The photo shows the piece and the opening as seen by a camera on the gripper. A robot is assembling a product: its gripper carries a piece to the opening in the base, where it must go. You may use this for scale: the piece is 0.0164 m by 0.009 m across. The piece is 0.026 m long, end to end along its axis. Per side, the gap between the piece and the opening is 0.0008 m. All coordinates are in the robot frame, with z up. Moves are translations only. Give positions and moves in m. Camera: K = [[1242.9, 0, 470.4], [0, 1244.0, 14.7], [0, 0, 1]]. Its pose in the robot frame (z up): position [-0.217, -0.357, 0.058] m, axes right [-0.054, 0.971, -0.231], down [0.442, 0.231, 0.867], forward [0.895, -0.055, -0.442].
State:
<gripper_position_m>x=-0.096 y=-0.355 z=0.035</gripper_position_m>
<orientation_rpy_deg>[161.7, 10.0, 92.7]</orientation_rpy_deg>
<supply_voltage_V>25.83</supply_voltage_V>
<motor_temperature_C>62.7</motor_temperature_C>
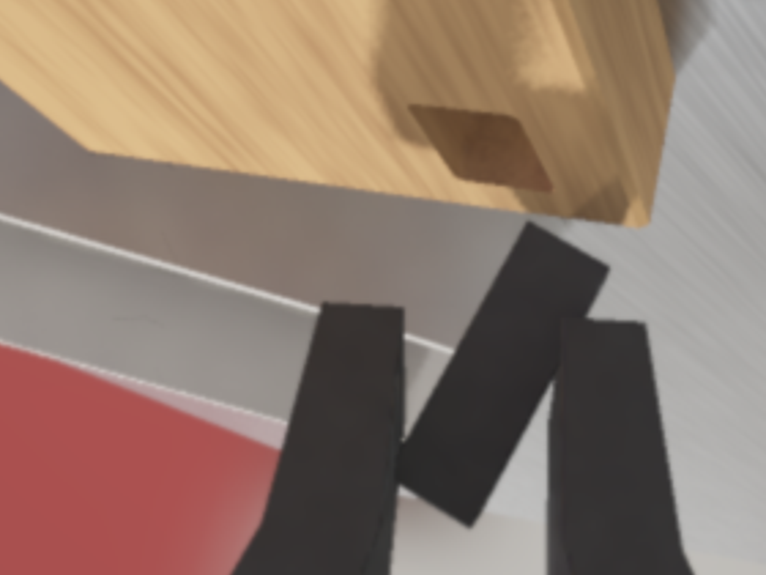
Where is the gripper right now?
x=-0.096 y=-0.355 z=0.035
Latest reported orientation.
[161.7, 10.0, 92.7]
